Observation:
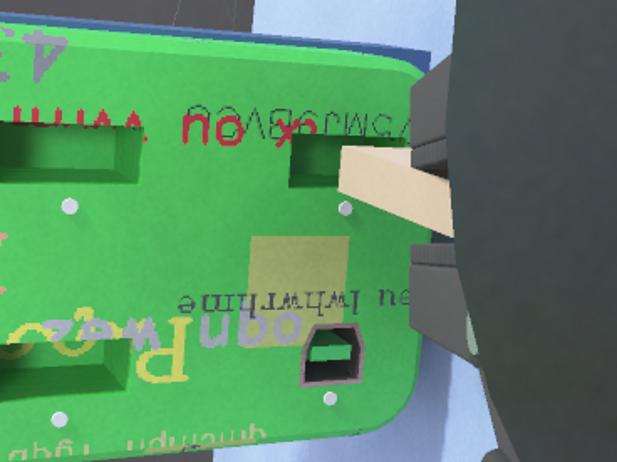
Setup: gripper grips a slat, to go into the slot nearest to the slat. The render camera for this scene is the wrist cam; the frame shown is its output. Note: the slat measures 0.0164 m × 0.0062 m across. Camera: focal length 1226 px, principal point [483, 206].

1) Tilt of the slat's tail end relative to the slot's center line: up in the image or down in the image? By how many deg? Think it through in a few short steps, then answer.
Leading end at [394, 170]
10 mm back along its center line: [428, 181]
If it were straight, that would be at [428, 181]
The difference has a component of 0.0 px down in the image
At about 7.66 px/mm, that's 0.0 / 7.66 = 0.0 mm
Its tail end leans asin(0.0 / 10) = 0° that way
Final answer: 0°
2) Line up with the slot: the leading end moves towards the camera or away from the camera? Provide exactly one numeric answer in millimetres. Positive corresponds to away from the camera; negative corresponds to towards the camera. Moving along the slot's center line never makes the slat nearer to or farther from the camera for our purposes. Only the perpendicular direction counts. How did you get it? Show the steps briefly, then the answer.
Leading end at [394, 170], slot at [348, 162]
Gap along the axis ≈ 12.3 mm
Pushed straight in, it lands at [357, 157]
Its miss has a component of 6.3 px away from the camera
Scale that way ≈ 6.23 px/mm
Offset = 6.3 / 6.23 = 1.0 mm
Final answer: -1.0
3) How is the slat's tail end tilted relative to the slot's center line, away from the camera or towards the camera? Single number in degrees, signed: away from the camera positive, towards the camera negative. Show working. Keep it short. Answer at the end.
Leading end at [394, 170]
10 mm back along its center line: [428, 181]
If it were straight, that would be at [428, 181]
The difference has a component of 0.0 px towards the camera
At about 6.7 px/mm, that's 0.0 / 6.7 = 0.0 mm
Its tail end leans asin(0.0 / 10) = 0° that way
Final answer: 0
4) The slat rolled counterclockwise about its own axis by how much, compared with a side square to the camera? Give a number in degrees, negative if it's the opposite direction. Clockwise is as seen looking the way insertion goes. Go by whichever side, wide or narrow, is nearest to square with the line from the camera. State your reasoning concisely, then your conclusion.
Across its leading end, its midline runs from [392, 192] to [396, 147]
Square to the camera, that would run from [387, 191] to [401, 148]
So it's rolled about 15° counterclockwise
Final answer: 15
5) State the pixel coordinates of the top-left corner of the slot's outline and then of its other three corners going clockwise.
[292, 133], [407, 137], [402, 190], [288, 188]
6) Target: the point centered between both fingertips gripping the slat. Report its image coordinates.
[470, 207]
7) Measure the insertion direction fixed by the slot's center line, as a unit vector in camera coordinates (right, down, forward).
[-0.50, -0.17, 0.85]
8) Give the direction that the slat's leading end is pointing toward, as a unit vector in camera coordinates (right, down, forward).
[-0.50, -0.17, 0.85]
